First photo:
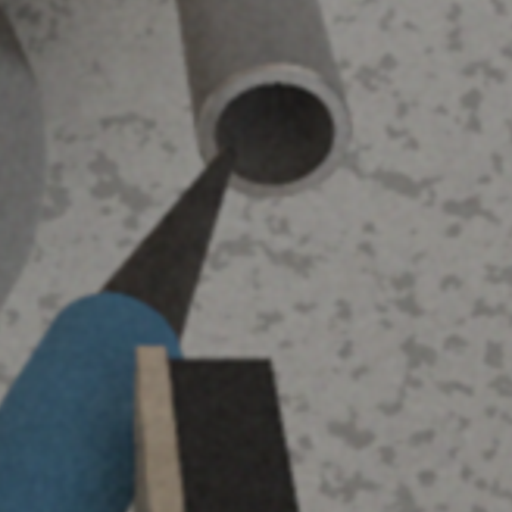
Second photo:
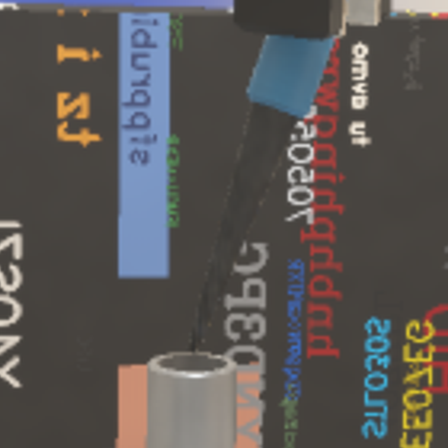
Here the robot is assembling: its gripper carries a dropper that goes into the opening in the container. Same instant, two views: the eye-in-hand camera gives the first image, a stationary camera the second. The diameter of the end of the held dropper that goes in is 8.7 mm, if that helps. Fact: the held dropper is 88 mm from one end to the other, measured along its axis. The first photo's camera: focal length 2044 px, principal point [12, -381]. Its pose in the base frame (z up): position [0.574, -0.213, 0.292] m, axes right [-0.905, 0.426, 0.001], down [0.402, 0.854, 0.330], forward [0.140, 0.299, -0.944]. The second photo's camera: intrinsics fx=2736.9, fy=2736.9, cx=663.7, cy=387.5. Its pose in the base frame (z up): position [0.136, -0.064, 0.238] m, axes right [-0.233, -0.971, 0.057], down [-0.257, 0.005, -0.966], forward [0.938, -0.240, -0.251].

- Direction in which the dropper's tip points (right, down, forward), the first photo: [0.29, -0.10, 0.95]
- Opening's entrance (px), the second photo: [192, 363]

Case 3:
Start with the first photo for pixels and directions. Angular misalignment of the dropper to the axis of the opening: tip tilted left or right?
Right

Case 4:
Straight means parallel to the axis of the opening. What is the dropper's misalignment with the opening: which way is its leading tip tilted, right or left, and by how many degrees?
Right, 14.0 degrees
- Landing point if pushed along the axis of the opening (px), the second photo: [191, 356]

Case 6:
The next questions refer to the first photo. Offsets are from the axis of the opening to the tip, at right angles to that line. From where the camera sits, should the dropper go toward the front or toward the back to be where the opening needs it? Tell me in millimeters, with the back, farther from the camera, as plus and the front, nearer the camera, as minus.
-1.0 mm
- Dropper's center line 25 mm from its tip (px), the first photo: [172, 255]
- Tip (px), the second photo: [191, 353]

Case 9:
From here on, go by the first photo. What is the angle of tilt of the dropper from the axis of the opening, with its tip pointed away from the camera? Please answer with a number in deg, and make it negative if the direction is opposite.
16.4
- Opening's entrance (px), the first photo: [274, 134]
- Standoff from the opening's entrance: 0.5 mm
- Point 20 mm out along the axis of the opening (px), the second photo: [193, 249]
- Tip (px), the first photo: [227, 154]
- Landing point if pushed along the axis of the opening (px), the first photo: [227, 151]
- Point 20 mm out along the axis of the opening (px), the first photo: [302, 262]
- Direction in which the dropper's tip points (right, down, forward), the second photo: [-0.33, 0.95, 0.00]
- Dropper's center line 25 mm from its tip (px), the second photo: [238, 217]
